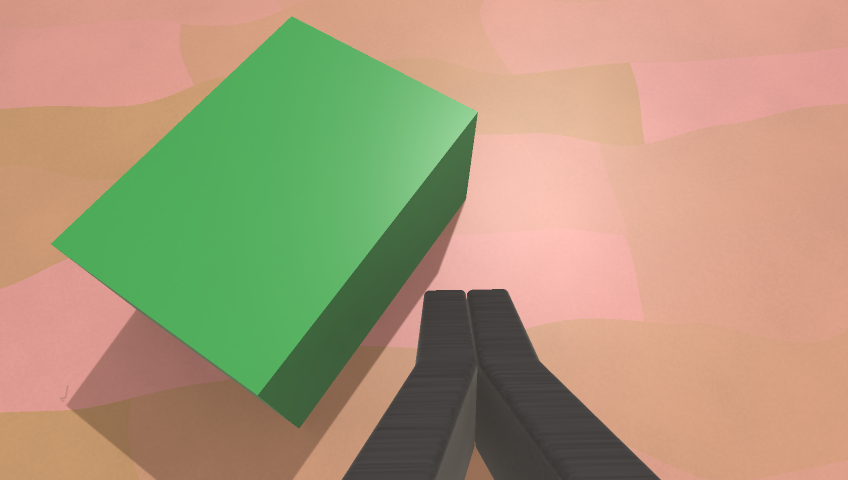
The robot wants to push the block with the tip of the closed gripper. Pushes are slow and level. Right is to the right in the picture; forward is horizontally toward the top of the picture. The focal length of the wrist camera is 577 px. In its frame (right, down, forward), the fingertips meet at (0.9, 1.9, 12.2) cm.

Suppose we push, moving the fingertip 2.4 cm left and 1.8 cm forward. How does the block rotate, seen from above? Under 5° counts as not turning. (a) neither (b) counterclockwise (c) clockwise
a

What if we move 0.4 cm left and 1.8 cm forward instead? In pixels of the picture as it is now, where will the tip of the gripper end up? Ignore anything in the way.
(447, 255)

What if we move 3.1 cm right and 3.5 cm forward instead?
(588, 189)

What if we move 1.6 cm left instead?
(390, 332)
